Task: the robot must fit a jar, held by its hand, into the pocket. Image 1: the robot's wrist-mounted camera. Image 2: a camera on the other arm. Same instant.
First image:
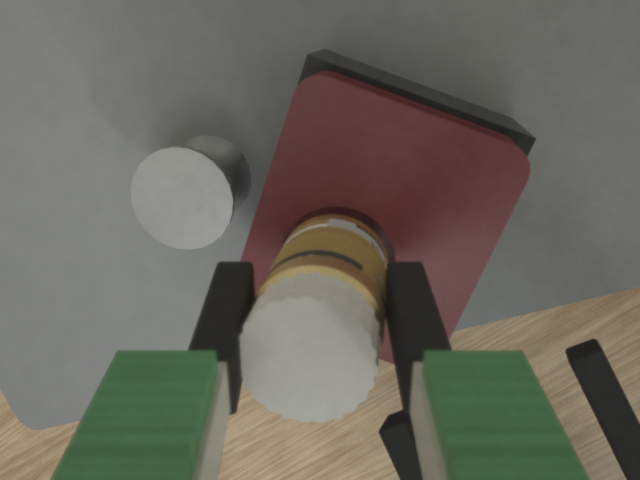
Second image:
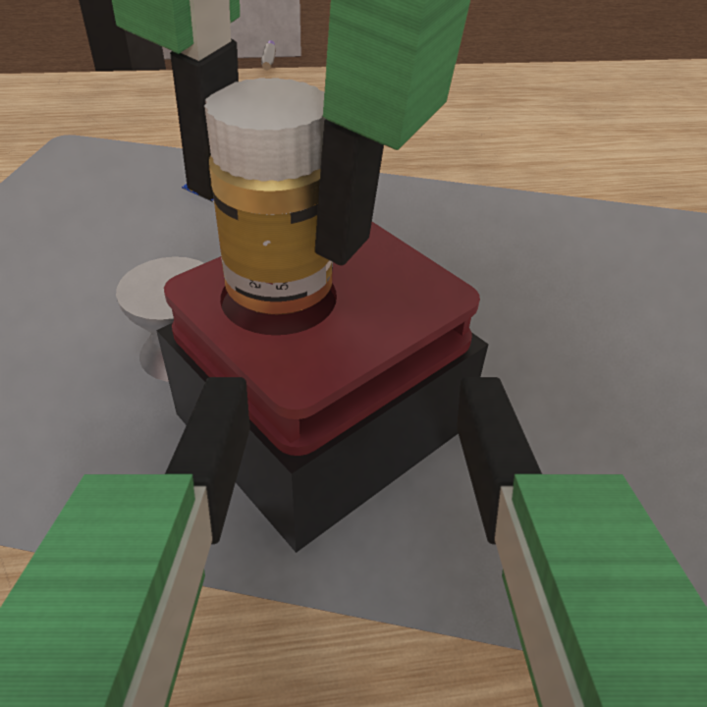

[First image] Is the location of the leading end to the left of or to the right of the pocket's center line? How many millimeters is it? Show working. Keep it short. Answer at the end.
Leading end at (335, 263), pocket at (337, 262)
Gap along the axis ≈ 3.4 mm
Pushed straight in, it lands at (336, 258)
Its miss has a component of 1.9 px left
Scale that way ≈ 3.49 px/mm
Offset = 1.9 / 3.49 = 0.5 mm
Final answer: Left, 0.5 mm
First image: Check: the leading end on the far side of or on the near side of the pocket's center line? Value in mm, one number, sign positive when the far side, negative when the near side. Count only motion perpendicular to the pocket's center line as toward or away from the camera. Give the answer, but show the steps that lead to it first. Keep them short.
The first image: leading end at (335, 263), pocket at (337, 262)
The second image: leading end at (279, 284), pocket at (278, 296)
Let g be the gap along the axis, d the offset away from the first image's camera, and s the offset to the right in the first image
s ≈ -0.5 mm
In the first image it looks 0.5 mm out along the axis: 0.39 g + 0.92 d = 0.5
In the second image it looks 3.2 mm out along the axis: 0.78 g - 0.39 d - 0.49 s = 3.2
Solving: g = 3.4 mm, d = -0.9 mm
Final answer: -0.9
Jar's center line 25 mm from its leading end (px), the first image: (323, 302)
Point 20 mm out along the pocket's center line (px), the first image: (329, 291)
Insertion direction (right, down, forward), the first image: [0.13, -0.34, 0.93]
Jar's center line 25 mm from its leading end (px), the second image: (274, 207)
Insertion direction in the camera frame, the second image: [-0.03, 0.72, 0.70]
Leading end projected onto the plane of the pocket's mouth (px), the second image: (279, 293)
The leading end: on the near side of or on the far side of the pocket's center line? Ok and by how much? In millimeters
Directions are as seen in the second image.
Far side, 0.9 mm
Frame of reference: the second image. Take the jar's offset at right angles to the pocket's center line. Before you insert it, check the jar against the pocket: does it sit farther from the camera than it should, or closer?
Farther
